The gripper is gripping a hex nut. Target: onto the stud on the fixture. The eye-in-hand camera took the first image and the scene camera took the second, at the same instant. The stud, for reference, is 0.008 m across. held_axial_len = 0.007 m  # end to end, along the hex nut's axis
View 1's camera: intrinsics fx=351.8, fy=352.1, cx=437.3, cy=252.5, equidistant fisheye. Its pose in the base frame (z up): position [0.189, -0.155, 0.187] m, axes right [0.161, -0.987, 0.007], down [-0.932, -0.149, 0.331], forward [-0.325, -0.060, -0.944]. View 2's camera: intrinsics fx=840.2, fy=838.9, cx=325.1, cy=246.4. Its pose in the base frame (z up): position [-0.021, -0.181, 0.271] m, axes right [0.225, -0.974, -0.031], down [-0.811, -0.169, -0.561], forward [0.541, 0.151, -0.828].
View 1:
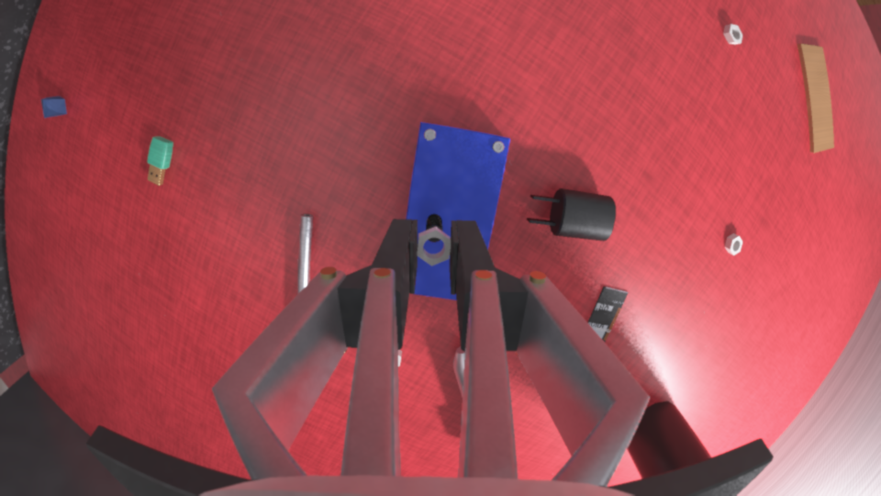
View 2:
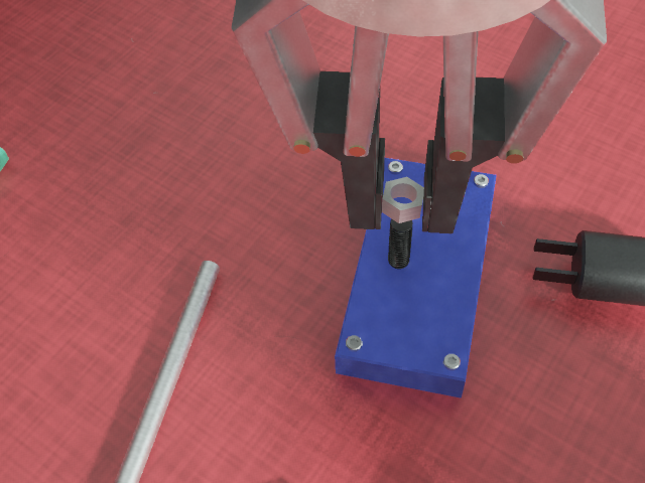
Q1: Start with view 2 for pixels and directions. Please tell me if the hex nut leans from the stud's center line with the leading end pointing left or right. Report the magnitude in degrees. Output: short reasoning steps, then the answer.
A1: Leading end at (401, 206)
10 mm back along its center line: (404, 186)
If it were straight, that would be at (403, 188)
The difference has a component of 1.4 px right
At about 3.14 px/mm, that's 1.4 / 3.14 = 0.4 mm
Its back end leans asin(0.4 / 10) = 2° that way, so its leading end points left
Answer: 2 deg left
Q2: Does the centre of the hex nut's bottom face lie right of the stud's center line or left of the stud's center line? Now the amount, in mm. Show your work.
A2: Leading end at (401, 206), stud at (401, 222)
Gap along the axis ≈ 10.3 mm
Pushed straight on, it lands at (400, 225)
Its miss has a component of 0.8 px left
Scale that way ≈ 2.95 px/mm
Offset = 0.8 / 2.95 = 0.3 mm
Answer: 0.3 mm left
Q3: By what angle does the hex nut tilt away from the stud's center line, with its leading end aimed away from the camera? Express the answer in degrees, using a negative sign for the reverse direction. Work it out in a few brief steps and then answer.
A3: If it were straight, the hex nut would be seen about 37° from end-on
It's seen about 41° from end-on
Its back end leans 41 - 37 = 4° away from the camera, so its leading end points toward the camera
Answer: -4
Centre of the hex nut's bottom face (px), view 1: (433, 243)
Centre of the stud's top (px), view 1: (434, 234)
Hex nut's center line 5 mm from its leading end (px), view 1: (433, 247)
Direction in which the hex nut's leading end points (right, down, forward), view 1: [-0.05, -0.27, 0.96]
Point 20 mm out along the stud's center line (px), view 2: (404, 186)
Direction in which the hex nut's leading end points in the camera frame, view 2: [-0.02, 0.61, 0.79]
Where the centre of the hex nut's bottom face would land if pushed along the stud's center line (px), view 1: (433, 236)
